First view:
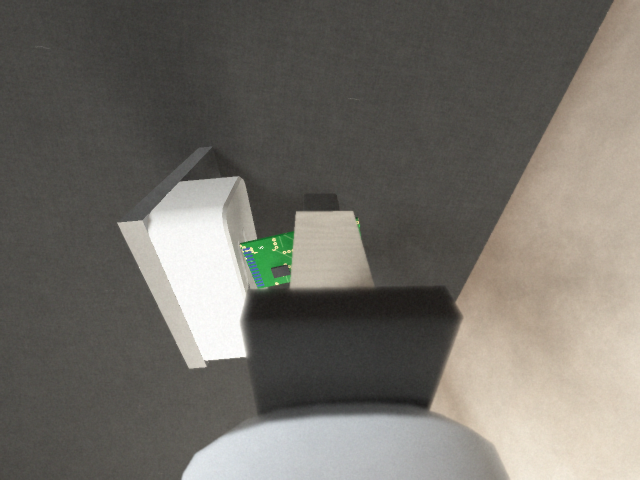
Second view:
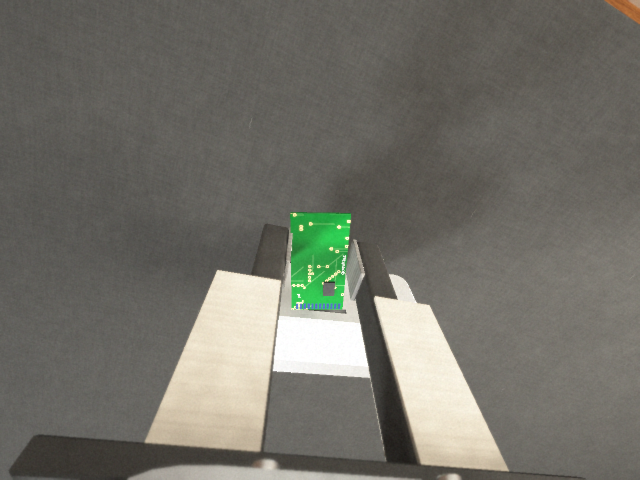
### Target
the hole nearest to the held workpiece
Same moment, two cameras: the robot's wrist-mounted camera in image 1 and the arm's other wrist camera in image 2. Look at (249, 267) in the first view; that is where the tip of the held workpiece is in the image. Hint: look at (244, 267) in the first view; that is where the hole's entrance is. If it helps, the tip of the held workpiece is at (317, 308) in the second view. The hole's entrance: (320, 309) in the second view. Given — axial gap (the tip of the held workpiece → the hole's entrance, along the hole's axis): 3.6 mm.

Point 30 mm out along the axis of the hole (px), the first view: (304, 262)
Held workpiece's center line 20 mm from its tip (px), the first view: (289, 258)
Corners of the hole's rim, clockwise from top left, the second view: (294, 304), (345, 309), (346, 313), (294, 308)
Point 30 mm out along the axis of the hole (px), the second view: (330, 264)
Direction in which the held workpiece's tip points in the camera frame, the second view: [-0.03, 0.88, 0.48]
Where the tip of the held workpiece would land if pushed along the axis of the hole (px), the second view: (316, 313)
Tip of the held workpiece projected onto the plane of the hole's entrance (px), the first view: (241, 267)
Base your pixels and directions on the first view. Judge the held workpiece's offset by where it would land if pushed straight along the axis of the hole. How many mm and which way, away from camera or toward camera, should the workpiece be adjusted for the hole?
4 mm away from the camera.
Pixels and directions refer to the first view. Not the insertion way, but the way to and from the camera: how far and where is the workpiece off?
4 mm too close to the camera
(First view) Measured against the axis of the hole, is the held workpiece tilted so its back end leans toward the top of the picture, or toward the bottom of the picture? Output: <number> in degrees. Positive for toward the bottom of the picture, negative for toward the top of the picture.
-7
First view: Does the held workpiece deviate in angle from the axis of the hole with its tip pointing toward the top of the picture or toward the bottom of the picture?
Down
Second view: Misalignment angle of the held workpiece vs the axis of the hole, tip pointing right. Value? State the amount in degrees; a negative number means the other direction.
8
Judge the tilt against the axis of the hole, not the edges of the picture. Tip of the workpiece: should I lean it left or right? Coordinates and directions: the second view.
Left.
